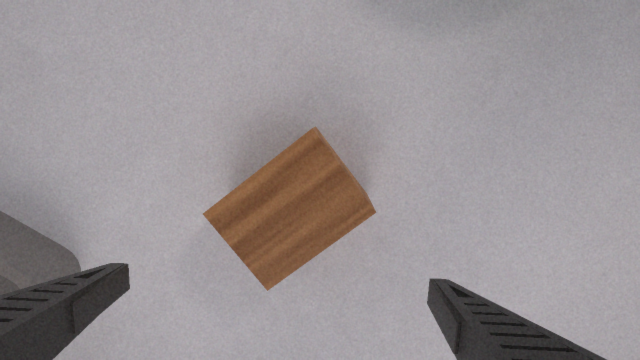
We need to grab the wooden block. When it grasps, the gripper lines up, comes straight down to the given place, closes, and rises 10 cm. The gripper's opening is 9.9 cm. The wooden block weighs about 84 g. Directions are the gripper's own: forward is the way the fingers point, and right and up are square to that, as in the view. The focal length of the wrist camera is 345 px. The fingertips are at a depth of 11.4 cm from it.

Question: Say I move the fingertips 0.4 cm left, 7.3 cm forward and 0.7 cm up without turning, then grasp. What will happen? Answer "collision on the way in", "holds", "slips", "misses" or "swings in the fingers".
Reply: holds

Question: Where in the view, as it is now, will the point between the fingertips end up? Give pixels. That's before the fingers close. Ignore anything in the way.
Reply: (290, 207)

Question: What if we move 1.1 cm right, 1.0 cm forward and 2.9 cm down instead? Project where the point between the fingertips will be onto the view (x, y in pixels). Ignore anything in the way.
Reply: (309, 346)

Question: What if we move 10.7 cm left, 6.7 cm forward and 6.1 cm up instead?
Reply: (84, 96)

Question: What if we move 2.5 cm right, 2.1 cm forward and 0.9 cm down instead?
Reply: (348, 281)
